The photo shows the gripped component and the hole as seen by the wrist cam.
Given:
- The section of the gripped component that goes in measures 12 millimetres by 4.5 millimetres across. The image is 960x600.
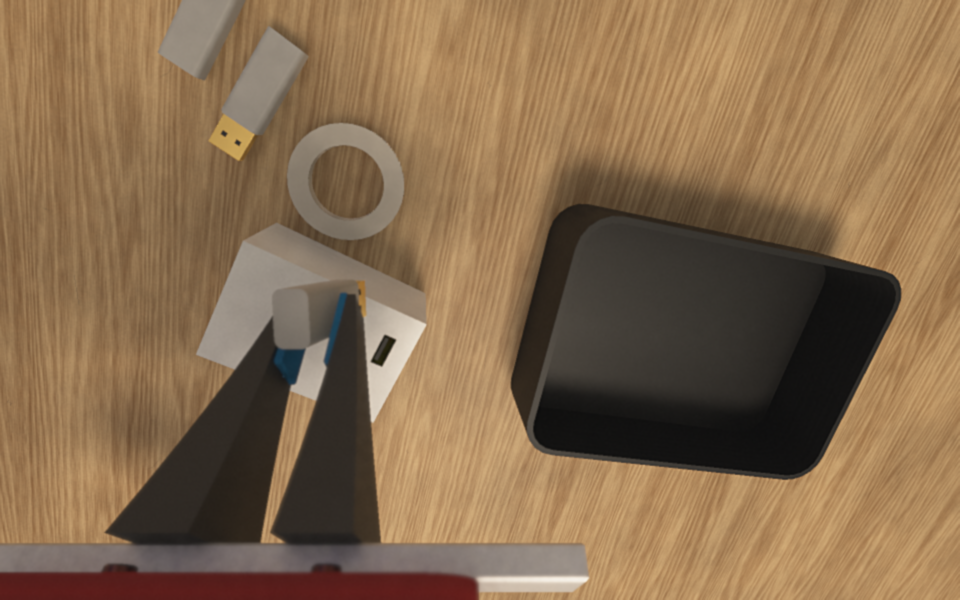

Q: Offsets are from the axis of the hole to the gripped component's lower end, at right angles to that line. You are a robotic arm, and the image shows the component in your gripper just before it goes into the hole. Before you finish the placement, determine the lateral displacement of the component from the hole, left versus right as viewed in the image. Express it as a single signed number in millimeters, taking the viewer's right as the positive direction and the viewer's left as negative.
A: -12.6 mm

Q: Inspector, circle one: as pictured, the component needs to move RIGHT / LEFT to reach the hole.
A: Right

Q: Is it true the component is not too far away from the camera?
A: Yes

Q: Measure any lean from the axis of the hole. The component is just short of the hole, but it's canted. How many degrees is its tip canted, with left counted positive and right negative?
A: -15°

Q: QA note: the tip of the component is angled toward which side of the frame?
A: Right

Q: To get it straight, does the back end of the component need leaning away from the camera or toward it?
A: Away from the camera

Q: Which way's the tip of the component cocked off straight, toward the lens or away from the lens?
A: Away

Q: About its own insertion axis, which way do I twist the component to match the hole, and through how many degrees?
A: Clockwise, through 30 degrees.

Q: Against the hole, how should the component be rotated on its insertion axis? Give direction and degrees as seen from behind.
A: Clockwise 30°

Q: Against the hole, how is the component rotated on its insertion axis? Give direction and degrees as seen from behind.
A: Anticlockwise 30°
